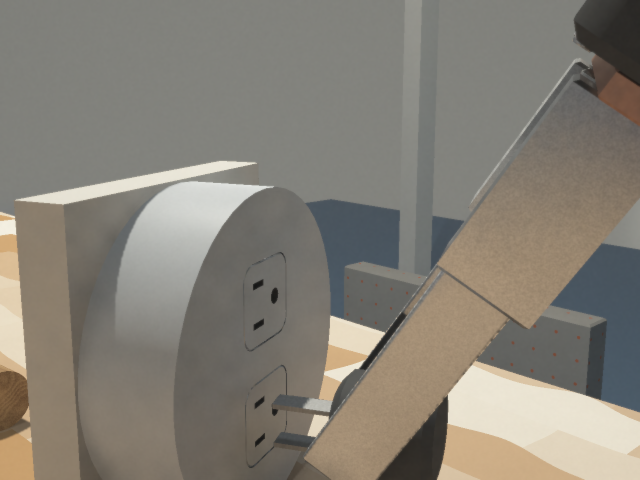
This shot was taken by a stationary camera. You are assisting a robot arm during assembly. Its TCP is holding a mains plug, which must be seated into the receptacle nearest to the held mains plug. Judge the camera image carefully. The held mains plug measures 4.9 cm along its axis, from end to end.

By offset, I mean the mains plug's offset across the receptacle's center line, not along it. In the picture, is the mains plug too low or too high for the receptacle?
It's too high in the picture.
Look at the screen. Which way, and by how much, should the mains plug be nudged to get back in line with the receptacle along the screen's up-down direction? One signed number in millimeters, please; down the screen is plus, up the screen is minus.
+1.7 mm
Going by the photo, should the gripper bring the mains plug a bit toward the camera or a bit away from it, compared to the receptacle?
A bit away from the camera, 10.5 mm.
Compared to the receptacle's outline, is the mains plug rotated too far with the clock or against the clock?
against
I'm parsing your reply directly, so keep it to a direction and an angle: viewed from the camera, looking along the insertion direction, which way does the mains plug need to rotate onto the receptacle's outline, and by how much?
clockwise 5°
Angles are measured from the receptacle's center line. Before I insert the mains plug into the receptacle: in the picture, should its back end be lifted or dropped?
Dropped
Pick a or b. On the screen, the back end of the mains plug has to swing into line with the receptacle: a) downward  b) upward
a
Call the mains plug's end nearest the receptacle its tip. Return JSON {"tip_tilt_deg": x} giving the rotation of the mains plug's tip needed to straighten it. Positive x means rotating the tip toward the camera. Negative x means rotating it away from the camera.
{"tip_tilt_deg": -5}
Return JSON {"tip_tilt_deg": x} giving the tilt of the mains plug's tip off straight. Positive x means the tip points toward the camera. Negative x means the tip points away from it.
{"tip_tilt_deg": 5}
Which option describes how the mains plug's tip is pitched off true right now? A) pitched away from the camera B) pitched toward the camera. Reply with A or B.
B
